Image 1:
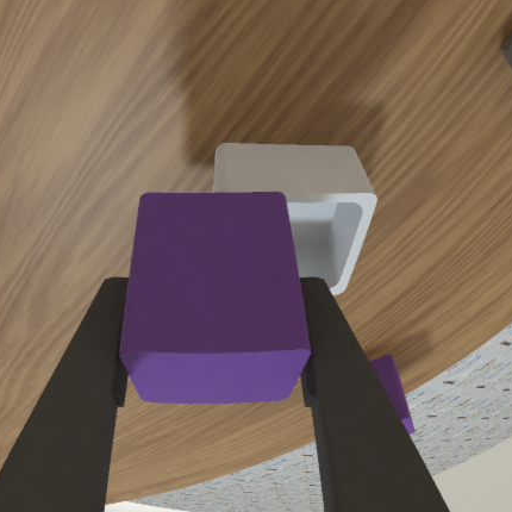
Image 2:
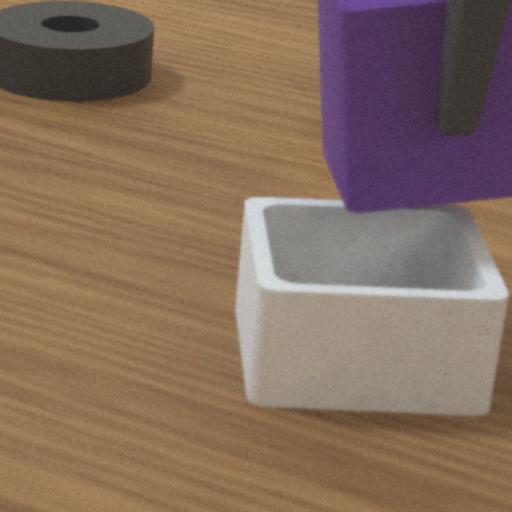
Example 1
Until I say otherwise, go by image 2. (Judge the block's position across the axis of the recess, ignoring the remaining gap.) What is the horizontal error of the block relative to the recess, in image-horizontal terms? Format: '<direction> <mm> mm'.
right 8.5 mm

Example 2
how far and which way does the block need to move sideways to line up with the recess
8.5 mm left

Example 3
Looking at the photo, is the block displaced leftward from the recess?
No

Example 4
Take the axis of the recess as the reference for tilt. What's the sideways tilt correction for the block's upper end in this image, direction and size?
Right, 7.5°

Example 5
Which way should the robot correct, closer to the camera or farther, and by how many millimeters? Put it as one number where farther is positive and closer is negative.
-26.3 mm

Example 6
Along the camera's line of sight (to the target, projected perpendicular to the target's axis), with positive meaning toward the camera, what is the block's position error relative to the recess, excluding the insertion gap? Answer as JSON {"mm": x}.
{"mm": -26.3}

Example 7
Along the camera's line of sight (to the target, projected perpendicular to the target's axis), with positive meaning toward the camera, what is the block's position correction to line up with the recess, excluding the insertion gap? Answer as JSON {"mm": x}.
{"mm": 26.3}

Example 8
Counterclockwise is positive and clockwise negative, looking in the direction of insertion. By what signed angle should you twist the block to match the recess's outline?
-2.8°

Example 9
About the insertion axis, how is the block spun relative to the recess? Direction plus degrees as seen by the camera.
CCW 2.8°

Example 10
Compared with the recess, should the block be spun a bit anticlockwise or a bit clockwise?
clockwise

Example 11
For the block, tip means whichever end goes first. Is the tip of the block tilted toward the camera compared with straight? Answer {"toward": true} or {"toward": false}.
{"toward": false}

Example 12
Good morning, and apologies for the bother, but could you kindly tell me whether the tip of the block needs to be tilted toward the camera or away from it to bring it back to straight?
Toward

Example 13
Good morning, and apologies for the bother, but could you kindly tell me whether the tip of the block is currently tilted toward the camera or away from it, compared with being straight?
Away
